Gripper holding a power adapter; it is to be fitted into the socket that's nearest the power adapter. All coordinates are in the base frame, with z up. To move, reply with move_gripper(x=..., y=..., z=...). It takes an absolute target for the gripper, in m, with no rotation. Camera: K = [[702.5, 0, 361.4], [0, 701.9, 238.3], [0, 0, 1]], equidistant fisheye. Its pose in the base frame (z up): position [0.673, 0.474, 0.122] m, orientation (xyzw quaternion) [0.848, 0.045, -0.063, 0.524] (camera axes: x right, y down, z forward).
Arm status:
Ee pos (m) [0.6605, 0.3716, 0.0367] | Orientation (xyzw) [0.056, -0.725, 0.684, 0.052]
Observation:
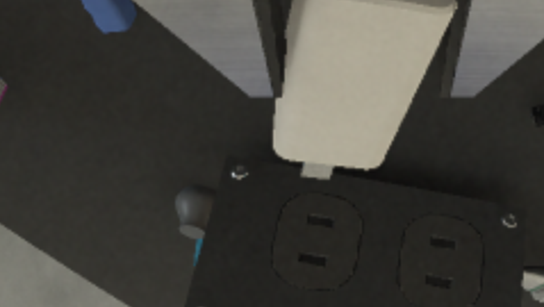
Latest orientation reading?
[0.056, -0.725, 0.684, 0.052]
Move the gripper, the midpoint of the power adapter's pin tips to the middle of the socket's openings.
move_gripper(x=0.6582, y=0.3224, z=0.0350)
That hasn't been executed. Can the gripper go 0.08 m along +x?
move_gripper(x=0.7405, y=0.3716, z=0.0367)
